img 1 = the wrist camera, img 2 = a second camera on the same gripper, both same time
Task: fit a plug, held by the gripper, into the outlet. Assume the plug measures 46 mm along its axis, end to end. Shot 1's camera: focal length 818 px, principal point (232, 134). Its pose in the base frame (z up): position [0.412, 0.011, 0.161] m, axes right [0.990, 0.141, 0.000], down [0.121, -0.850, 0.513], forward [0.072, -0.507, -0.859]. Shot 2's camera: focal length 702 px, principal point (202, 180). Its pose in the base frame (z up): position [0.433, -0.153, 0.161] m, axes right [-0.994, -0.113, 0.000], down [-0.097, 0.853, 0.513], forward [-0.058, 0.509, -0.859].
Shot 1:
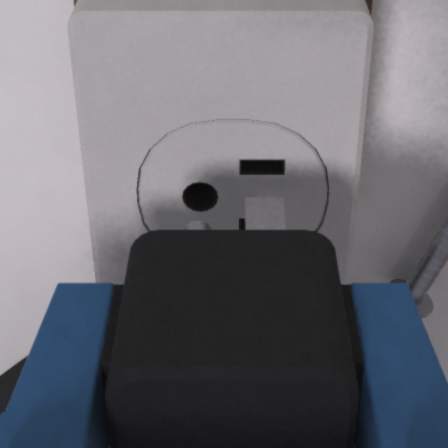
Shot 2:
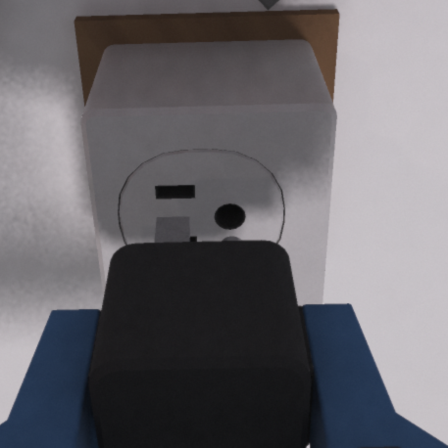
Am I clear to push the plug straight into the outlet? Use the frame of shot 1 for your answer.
Yes. It's lined up and straight, so guide it straight in.
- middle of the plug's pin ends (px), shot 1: (232, 230)
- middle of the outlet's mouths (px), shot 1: (232, 197)
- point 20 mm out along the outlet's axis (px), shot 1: (233, 269)
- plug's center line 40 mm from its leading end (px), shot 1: (232, 422)
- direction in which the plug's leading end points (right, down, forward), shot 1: [0.00, -0.51, 0.86]
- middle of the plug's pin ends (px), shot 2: (201, 245)
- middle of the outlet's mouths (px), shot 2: (201, 217)
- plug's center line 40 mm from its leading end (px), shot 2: (202, 407)
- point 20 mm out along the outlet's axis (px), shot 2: (201, 278)
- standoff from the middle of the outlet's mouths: 10 mm
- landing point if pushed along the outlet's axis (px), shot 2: (201, 217)
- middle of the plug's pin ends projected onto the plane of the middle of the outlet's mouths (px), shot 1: (232, 196)

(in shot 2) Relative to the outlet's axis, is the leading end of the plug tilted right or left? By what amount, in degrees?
0 deg
